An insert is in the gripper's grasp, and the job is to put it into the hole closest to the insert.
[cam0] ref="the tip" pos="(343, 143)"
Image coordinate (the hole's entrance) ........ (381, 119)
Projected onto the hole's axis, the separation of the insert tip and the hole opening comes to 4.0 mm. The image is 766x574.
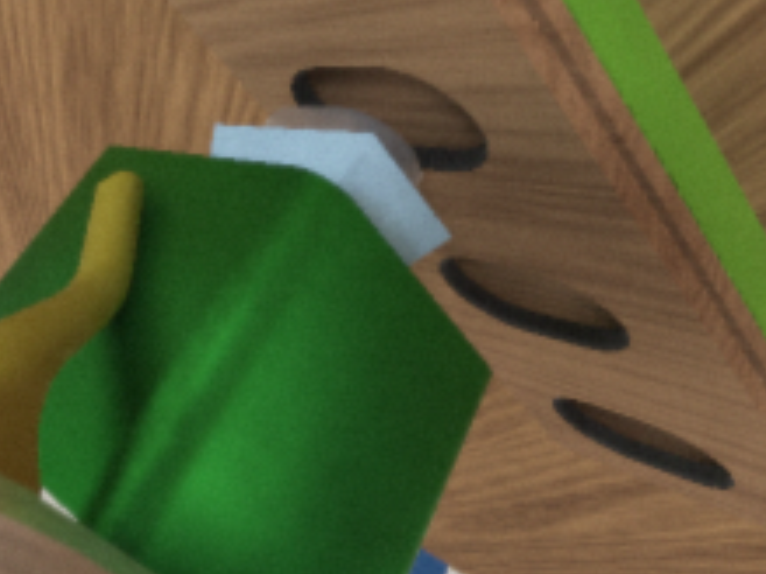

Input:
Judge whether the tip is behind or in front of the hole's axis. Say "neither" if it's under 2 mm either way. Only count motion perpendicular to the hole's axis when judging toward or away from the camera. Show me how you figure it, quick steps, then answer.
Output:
Tip at (343, 143), hole at (381, 119)
Gap along the axis ≈ 4.0 mm
Pushed straight in, it lands at (354, 125)
Its miss has a component of 18.9 px away from the viewer
Scale that way ≈ 2.68 px/mm
Offset = 18.9 / 2.68 = 7.1 mm
Final answer: Behind
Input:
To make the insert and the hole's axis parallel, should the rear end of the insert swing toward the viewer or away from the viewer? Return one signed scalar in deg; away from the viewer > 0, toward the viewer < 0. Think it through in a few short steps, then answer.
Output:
If it were straight, the insert would be seen about 65° from end-on
It's seen about 64° from end-on
Its rear end leans 65 - 64 = 1° toward the viewer, so its tip points away from the viewer
Final answer: 1
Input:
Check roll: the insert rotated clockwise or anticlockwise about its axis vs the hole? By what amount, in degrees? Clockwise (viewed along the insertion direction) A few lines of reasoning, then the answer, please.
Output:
Across its tip, its midline runs from (314, 106) to (372, 179)
Matched to the hole, that would run from (314, 106) to (372, 179)
So it's rolled about 0°
Final answer: 0°
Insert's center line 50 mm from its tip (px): (176, 415)
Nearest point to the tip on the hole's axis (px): (371, 138)
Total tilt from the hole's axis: 2°
